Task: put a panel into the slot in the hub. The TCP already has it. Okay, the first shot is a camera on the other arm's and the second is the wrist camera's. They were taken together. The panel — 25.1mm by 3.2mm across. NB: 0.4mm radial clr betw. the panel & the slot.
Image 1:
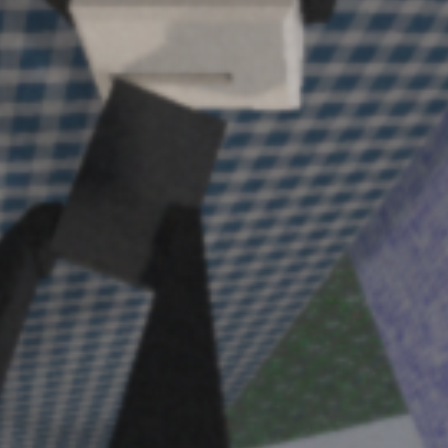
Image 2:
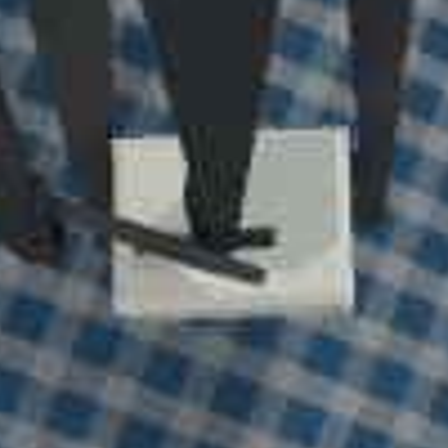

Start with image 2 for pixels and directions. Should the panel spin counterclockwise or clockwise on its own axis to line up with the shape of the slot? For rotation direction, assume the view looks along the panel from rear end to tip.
counterclockwise
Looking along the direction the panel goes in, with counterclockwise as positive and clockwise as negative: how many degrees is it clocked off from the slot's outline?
-23°
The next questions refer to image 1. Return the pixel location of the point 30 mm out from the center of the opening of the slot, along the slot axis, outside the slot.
(150, 208)
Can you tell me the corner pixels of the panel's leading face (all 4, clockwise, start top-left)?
(115, 76), (228, 121), (224, 128), (113, 83)
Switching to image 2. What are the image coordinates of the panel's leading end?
(202, 255)
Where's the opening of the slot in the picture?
(204, 240)
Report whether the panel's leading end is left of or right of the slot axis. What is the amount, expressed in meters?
0.000 m
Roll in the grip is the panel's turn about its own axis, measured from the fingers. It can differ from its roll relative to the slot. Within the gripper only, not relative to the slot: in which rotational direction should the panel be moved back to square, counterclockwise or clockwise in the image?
Counterclockwise
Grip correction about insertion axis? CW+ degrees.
-23°
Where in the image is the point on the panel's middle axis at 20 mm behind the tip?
(161, 242)
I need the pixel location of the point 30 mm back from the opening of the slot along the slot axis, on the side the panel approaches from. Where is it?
(175, 214)
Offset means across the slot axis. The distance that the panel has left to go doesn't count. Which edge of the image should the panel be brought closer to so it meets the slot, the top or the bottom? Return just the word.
top
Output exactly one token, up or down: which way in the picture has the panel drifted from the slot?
down
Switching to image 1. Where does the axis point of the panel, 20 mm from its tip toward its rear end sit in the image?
(140, 186)
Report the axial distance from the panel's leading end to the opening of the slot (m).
0.004 m
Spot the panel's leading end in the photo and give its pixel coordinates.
(170, 102)
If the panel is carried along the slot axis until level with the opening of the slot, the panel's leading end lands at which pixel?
(173, 87)
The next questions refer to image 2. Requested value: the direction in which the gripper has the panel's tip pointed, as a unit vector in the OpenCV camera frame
[0.21, -0.05, 0.98]
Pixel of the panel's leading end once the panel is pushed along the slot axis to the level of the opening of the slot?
(205, 257)
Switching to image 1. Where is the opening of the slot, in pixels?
(170, 78)
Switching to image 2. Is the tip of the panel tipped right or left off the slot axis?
right
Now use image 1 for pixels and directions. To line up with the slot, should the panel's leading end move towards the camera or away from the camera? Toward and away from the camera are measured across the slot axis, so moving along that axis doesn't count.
towards
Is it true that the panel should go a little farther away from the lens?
No
